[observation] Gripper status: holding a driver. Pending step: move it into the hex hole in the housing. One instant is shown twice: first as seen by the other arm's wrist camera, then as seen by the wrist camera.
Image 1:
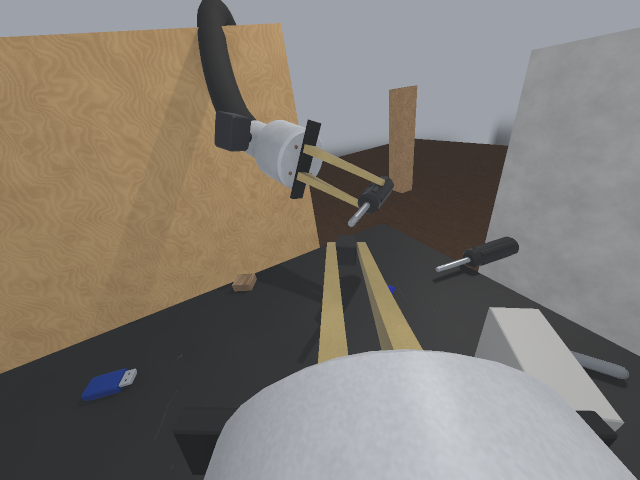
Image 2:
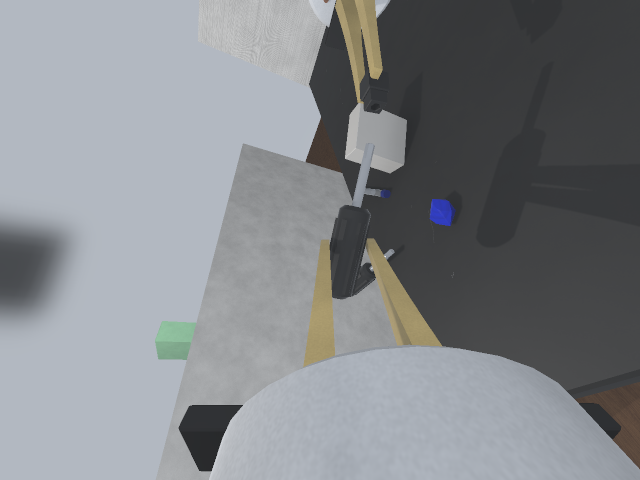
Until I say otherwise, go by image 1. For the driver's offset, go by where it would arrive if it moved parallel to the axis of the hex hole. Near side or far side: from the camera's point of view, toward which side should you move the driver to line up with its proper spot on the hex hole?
Far side

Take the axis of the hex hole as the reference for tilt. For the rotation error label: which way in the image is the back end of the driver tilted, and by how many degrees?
Right, 19.6°

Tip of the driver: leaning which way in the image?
Left

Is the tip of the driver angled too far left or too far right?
Too far left

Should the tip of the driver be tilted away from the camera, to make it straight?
No

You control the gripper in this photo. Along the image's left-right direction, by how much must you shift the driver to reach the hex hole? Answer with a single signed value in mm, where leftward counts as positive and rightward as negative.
+1.3 mm
